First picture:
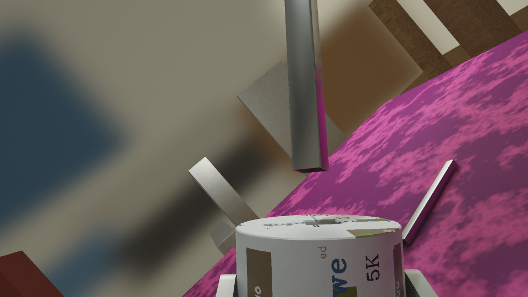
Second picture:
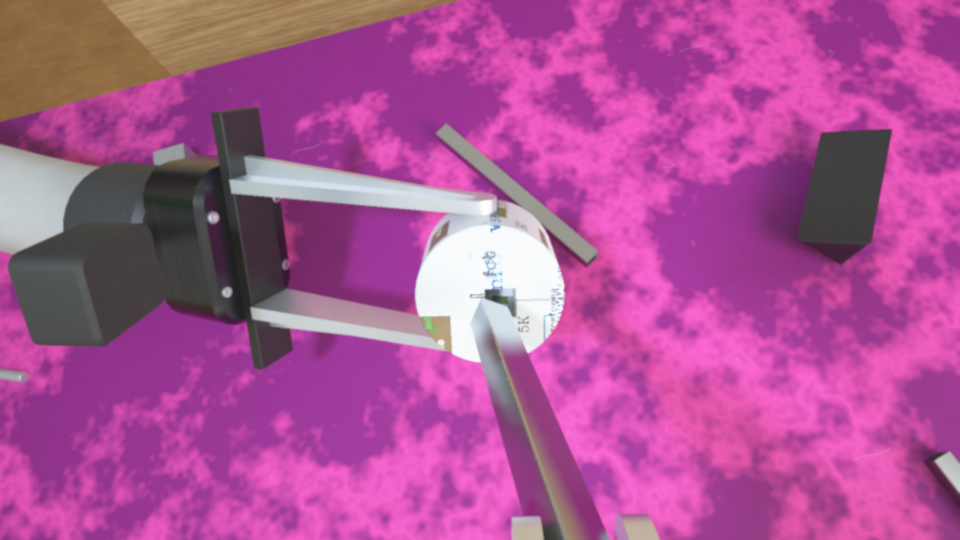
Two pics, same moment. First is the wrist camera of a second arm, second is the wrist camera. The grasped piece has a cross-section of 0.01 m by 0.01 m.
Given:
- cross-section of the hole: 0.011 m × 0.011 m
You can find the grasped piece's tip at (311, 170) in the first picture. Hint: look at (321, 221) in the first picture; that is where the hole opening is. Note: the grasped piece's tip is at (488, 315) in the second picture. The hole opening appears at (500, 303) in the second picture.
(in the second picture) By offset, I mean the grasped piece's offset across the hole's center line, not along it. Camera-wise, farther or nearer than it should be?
Nearer
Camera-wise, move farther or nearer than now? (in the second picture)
Farther
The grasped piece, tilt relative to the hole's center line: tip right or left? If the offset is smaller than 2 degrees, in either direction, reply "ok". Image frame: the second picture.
Left
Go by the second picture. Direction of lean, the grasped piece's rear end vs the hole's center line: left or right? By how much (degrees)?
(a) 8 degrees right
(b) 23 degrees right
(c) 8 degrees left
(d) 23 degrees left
a
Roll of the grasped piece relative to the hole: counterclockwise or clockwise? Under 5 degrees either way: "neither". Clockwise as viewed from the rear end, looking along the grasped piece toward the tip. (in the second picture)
Clockwise
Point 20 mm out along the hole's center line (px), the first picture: (319, 163)
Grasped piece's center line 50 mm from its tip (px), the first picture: (303, 34)
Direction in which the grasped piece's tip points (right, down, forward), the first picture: [0.03, 0.98, -0.22]
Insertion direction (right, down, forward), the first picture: [0.03, 1.00, -0.08]
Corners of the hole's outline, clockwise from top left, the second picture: (484, 289), (515, 288), (515, 317), (484, 318)
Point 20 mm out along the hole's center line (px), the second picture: (501, 328)
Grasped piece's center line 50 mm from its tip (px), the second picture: (518, 397)
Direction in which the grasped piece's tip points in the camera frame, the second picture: [-0.15, -0.34, 0.93]
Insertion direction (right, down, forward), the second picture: [-0.01, -0.34, 0.94]
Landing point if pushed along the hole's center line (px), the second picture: (488, 295)
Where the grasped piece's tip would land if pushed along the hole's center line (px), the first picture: (313, 223)
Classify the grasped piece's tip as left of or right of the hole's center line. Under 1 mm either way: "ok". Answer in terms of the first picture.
Left
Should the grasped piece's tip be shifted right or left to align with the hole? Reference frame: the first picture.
Right
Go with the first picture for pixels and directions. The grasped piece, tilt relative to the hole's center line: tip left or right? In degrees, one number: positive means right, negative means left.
1
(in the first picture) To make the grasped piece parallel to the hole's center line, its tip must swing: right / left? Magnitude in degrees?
Left, 1 degree
